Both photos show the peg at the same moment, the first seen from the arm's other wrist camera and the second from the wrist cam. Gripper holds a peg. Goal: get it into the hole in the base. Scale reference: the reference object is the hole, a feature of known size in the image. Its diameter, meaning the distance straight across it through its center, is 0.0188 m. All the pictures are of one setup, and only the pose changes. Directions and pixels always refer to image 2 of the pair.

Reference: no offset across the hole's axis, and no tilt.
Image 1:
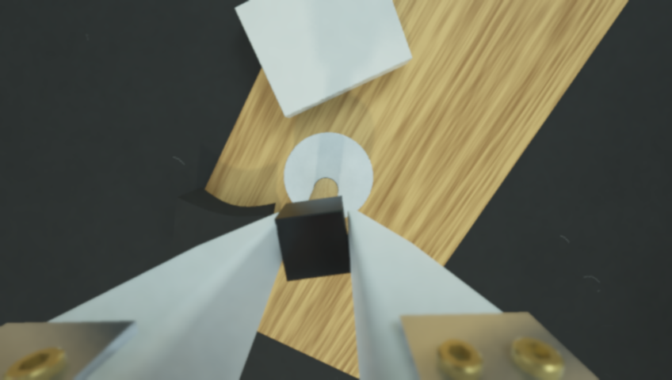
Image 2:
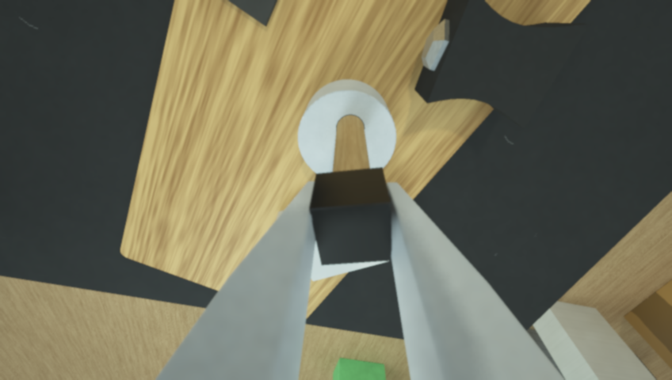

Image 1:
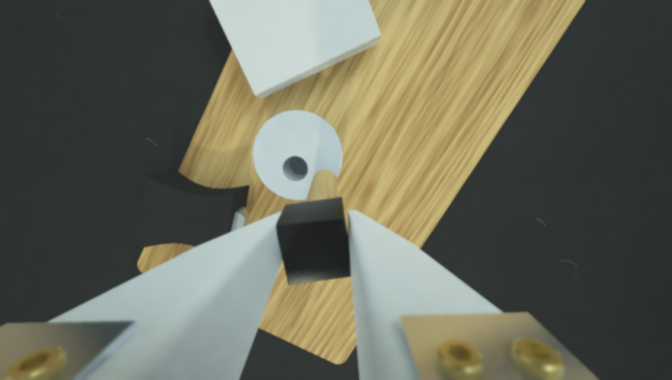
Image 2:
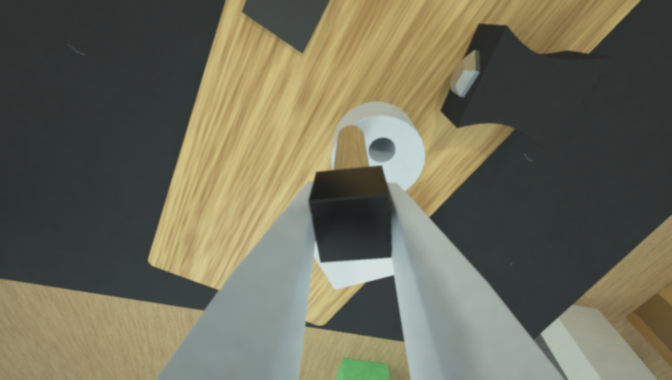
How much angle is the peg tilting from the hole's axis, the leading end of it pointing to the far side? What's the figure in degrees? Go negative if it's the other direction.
5

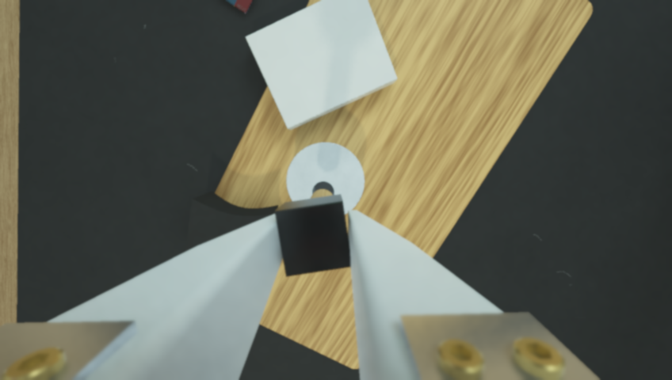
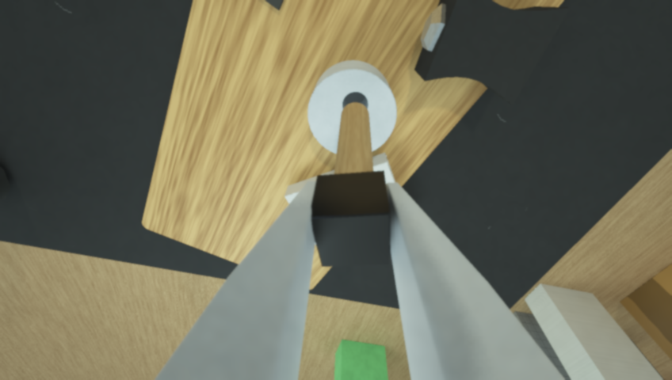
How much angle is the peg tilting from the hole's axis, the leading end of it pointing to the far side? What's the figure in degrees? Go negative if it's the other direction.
-4

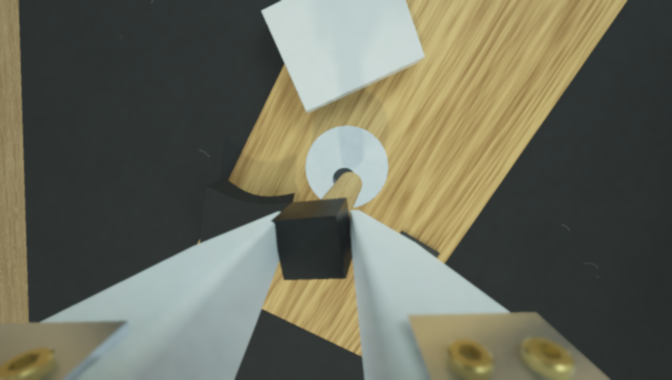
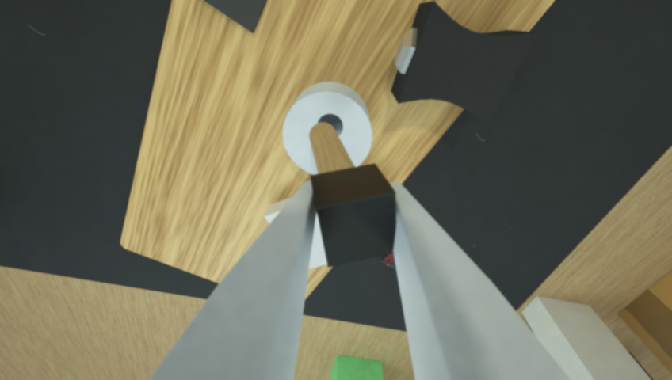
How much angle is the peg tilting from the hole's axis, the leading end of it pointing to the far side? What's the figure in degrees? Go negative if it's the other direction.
5
